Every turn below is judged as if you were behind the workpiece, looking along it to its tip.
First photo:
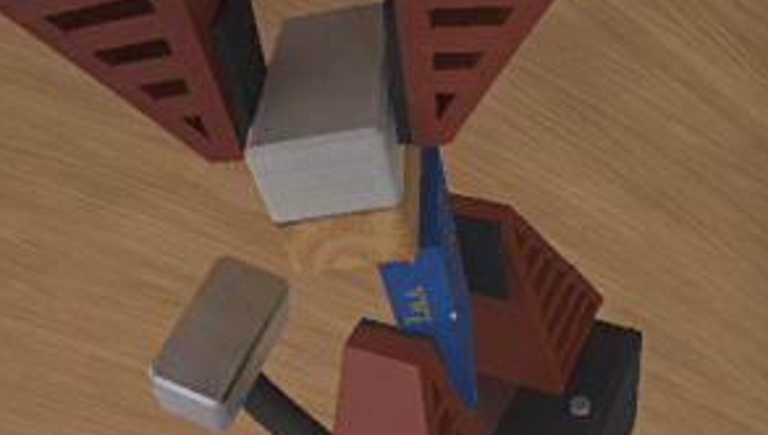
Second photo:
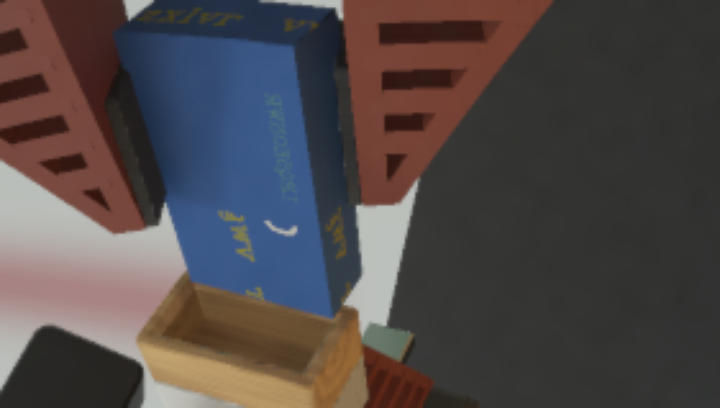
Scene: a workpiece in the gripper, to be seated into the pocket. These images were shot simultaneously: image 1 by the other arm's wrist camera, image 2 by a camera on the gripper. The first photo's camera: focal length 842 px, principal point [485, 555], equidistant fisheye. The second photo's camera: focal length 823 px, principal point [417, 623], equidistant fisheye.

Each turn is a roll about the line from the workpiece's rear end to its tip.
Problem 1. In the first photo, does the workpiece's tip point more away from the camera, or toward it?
toward
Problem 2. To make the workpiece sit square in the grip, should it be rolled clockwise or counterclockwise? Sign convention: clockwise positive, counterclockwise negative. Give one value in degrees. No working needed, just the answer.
-26
